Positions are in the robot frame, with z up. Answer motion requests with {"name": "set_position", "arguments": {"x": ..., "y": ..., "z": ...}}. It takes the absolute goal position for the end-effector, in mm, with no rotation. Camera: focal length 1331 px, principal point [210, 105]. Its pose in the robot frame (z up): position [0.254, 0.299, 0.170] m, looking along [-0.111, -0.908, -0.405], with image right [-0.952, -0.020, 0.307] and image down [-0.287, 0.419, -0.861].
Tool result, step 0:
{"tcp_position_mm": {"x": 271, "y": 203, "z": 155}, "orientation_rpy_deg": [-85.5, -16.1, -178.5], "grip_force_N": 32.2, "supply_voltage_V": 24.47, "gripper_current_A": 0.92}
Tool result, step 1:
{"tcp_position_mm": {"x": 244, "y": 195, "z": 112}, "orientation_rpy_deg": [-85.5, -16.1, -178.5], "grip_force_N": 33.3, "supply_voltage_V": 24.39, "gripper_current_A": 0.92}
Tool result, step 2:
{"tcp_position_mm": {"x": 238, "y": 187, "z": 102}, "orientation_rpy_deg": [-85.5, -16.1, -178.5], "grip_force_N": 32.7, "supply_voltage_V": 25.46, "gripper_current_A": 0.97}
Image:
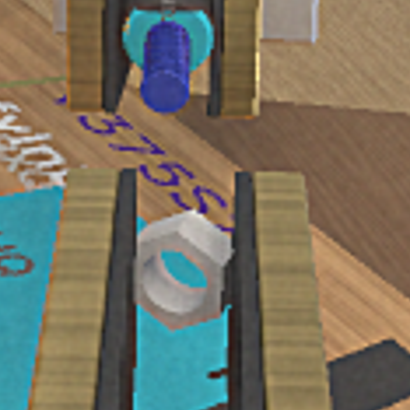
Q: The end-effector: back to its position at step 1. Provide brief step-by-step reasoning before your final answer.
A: Now at {"x": 238, "y": 187, "z": 102}
Move by {"x": 6, "y": 8, "z": 10}
x: 238 + 6 = 244
y: 187 + 8 = 195
z: 102 + 10 = 112
Final answer: {"name": "set_position", "arguments": {"x": 244, "y": 195, "z": 112}}
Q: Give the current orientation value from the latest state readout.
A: [-85.5, -16.1, -178.5]
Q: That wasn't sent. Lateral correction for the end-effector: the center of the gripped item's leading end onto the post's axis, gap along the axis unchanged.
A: {"name": "set_position", "arguments": {"x": 242, "y": 187, "z": 102}}
